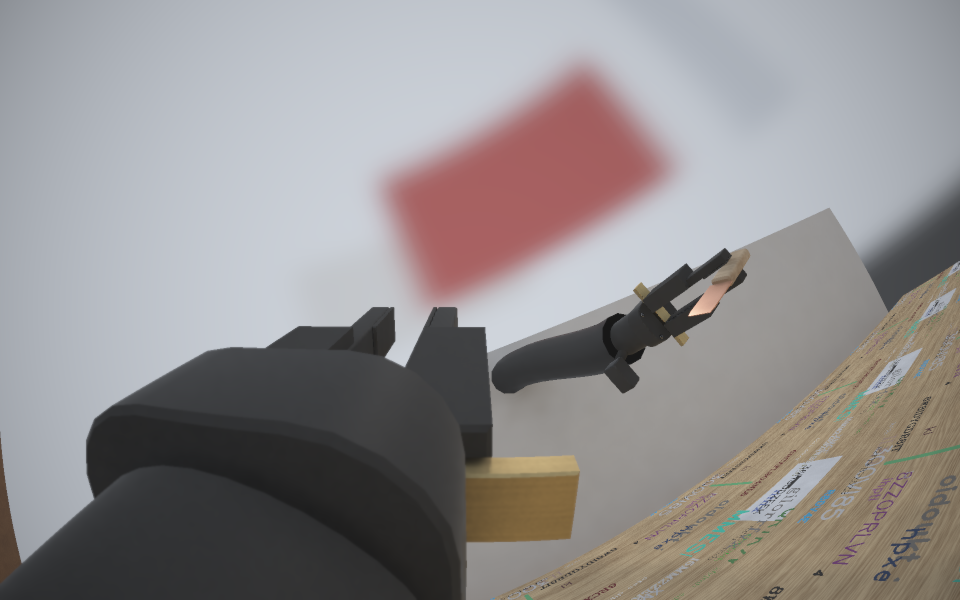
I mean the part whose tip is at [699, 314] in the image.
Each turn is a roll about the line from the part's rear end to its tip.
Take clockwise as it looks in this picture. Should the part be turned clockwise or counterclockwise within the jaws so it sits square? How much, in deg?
17 degrees counterclockwise
